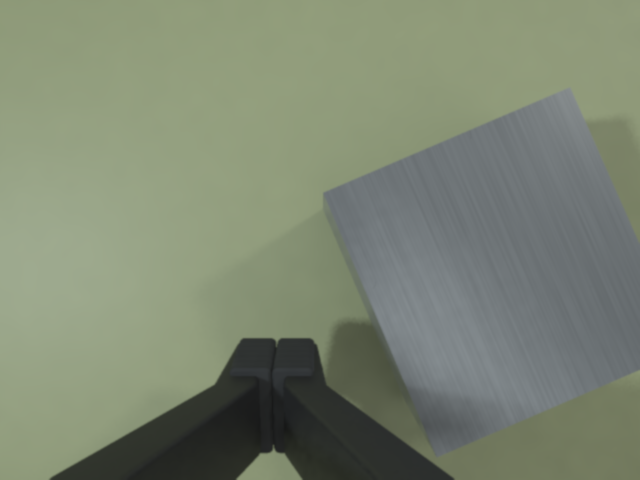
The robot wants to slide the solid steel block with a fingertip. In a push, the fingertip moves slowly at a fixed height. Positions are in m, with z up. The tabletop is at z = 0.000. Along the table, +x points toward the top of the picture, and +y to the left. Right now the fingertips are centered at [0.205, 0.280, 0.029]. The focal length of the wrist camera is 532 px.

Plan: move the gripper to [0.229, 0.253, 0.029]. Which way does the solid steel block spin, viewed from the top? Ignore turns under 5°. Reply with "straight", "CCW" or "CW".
CW
